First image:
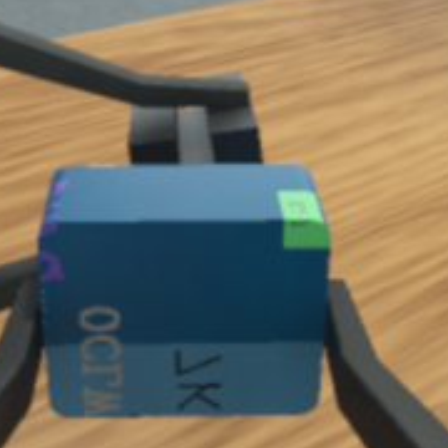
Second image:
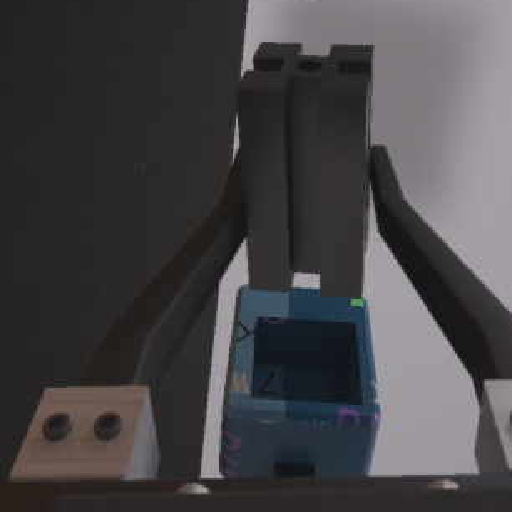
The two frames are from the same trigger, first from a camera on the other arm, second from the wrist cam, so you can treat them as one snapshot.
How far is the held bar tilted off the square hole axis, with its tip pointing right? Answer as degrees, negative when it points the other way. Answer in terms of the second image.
+6
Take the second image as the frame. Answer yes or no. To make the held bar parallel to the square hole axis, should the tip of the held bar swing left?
Yes
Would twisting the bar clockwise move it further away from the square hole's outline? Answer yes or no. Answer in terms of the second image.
Yes
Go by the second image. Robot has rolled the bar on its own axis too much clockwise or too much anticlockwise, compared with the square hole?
clockwise
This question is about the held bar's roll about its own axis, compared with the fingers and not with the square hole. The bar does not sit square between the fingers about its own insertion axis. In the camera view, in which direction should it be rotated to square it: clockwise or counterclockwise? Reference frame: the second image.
Counterclockwise
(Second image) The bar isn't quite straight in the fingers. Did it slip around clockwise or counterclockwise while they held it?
It slipped around clockwise, 8 degrees.
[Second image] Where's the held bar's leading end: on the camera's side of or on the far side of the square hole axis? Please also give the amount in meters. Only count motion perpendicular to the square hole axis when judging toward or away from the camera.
0.0105 m to the far side
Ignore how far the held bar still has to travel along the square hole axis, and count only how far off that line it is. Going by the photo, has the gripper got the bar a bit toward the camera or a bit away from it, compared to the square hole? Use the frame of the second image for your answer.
A bit away from the camera, 10.5 mm.
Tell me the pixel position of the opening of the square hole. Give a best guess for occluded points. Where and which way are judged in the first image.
(155, 251)
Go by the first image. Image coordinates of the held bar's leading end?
(202, 198)
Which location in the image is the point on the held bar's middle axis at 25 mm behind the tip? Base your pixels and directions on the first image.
(198, 166)
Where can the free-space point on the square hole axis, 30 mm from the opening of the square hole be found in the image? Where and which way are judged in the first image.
(155, 189)
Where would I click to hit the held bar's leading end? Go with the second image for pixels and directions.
(312, 258)
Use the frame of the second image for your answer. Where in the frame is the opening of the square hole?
(306, 357)
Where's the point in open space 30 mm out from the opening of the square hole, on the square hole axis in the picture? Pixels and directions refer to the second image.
(317, 274)
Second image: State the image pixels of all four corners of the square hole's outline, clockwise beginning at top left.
(257, 316), (355, 323), (363, 405), (250, 397)
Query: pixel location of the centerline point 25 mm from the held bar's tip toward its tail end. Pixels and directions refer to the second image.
(311, 183)
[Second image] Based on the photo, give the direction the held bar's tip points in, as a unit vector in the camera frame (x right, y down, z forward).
[0.02, 0.90, 0.44]
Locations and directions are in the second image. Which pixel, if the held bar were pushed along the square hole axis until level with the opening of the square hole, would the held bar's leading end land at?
(303, 330)
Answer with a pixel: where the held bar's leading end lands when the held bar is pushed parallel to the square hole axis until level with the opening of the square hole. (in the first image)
(207, 254)
